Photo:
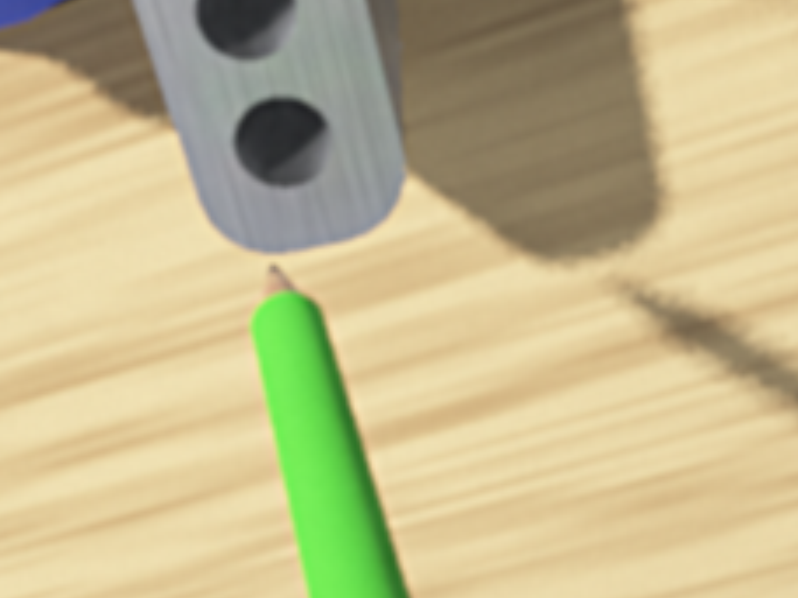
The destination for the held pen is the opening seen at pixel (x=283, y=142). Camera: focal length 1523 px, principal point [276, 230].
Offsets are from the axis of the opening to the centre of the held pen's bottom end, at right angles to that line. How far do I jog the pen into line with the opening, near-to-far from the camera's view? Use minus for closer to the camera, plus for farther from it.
-12 mm
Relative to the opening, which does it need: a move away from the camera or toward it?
toward
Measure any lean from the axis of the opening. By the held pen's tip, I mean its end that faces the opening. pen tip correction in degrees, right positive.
10
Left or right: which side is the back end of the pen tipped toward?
Right
